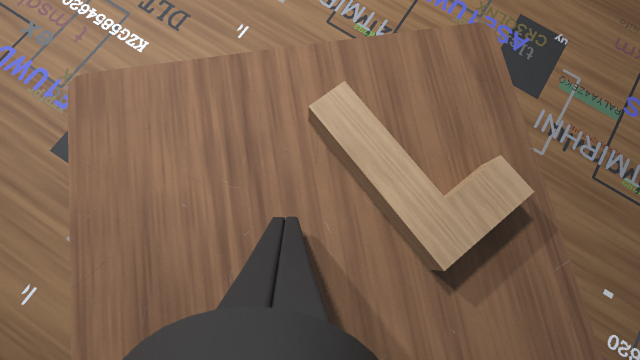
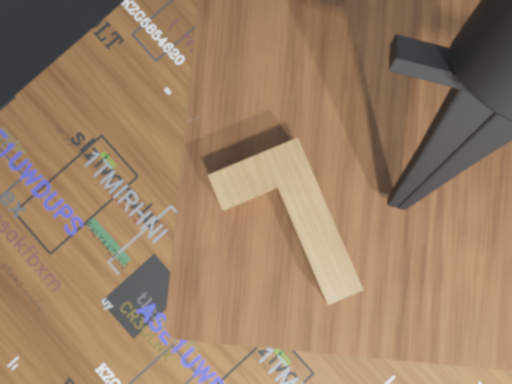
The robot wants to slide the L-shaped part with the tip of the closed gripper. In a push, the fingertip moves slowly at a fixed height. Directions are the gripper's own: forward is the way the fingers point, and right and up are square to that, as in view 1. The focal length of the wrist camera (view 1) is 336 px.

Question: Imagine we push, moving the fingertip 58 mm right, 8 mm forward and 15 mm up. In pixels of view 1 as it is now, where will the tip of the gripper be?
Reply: (400, 188)

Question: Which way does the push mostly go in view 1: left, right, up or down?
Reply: right

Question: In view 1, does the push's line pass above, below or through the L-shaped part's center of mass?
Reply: Through it

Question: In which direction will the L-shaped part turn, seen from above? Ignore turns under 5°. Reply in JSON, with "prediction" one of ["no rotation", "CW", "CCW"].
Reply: {"prediction": "no rotation"}
